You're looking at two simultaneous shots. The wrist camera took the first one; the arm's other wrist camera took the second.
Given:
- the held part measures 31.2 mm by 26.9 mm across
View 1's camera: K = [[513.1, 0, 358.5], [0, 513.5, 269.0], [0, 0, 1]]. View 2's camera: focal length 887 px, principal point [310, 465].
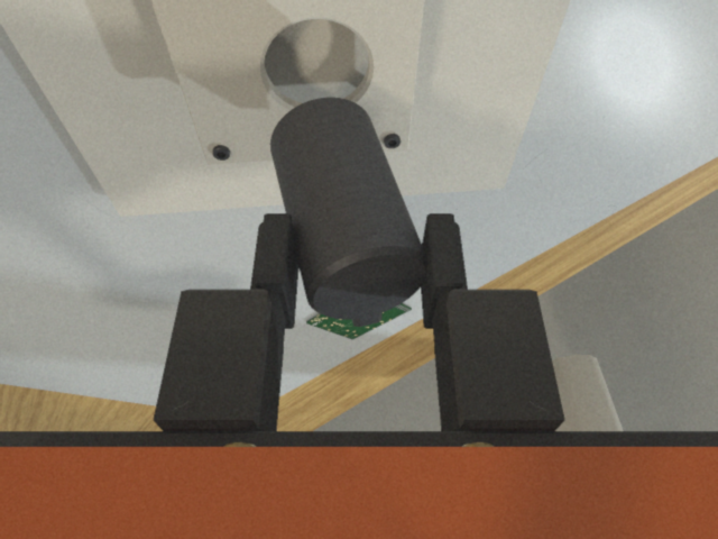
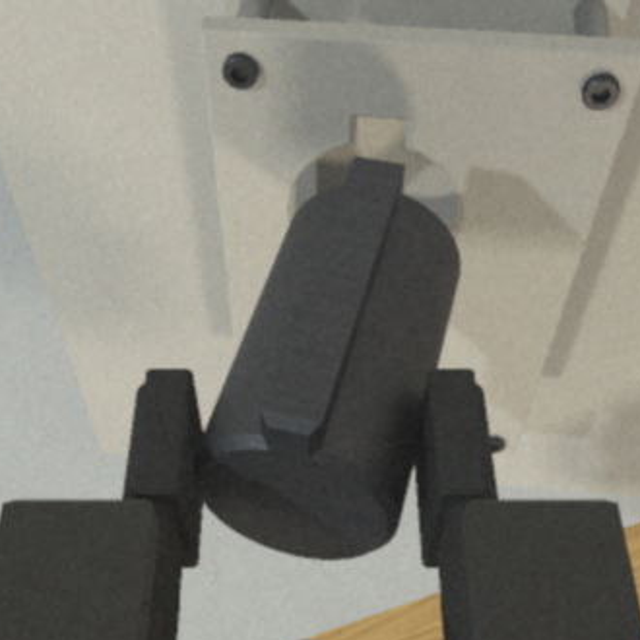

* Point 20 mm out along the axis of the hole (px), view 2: [367, 302]
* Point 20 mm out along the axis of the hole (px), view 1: [322, 123]
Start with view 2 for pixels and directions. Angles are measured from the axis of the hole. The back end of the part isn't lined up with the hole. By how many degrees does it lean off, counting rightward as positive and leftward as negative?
-10°
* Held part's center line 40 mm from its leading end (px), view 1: [362, 264]
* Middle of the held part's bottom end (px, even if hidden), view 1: [321, 137]
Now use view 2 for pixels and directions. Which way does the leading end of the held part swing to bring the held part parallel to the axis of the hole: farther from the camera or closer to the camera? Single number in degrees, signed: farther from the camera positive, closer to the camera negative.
0
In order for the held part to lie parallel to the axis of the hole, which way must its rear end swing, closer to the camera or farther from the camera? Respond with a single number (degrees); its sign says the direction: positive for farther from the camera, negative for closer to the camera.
0
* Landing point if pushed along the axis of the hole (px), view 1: [318, 94]
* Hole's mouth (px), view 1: [317, 71]
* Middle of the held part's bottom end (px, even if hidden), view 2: [373, 253]
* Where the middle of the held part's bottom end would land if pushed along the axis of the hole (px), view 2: [379, 180]
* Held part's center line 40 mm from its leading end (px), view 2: [304, 465]
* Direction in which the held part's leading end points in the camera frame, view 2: [0.26, -0.80, 0.53]
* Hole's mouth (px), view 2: [374, 215]
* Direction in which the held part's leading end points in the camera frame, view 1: [-0.26, -0.82, 0.52]
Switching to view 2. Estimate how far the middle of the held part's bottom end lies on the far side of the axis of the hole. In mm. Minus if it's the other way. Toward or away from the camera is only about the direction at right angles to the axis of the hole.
-7
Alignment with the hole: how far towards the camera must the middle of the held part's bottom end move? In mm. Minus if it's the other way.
-7
